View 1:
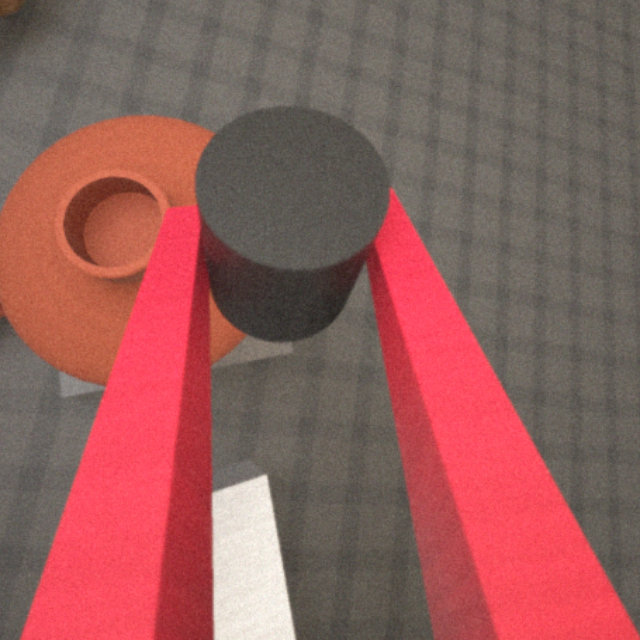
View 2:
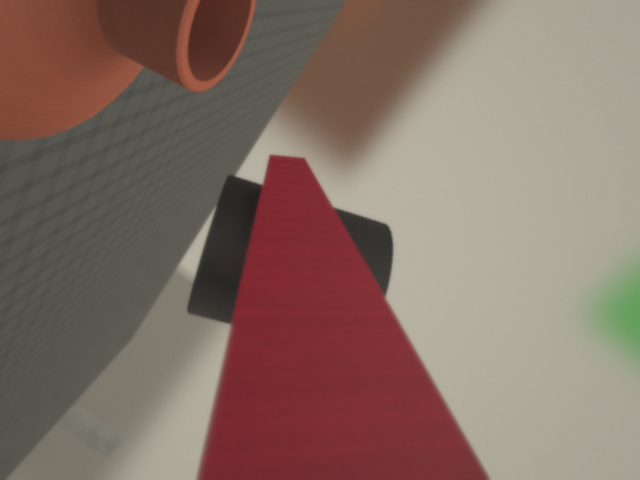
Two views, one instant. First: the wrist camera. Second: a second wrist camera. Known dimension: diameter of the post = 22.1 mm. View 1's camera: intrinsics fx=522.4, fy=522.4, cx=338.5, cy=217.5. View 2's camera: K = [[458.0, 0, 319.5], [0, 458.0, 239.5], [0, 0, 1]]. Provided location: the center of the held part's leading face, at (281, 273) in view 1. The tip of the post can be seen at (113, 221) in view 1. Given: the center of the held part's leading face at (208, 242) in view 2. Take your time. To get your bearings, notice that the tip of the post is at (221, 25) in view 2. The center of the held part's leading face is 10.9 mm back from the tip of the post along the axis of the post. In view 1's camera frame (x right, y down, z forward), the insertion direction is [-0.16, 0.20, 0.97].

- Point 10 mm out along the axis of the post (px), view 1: (99, 210)
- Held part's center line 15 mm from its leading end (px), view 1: (287, 234)
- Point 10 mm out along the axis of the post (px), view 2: (278, 54)
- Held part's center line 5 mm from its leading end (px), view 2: (235, 250)
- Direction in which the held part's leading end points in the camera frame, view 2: [-0.94, -0.28, -0.18]
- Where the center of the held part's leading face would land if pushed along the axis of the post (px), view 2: (155, 214)
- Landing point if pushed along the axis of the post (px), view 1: (278, 278)

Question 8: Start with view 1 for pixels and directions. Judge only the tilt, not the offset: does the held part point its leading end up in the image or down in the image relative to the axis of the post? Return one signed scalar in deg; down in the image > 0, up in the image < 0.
18.2

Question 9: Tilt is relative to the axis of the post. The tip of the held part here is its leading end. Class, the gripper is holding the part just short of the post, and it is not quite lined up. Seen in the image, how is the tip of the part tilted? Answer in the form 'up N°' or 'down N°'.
down 18.2°

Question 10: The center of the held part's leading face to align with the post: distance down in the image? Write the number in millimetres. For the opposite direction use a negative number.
-11

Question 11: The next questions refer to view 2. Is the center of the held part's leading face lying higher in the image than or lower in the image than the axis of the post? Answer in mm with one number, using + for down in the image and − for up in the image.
33
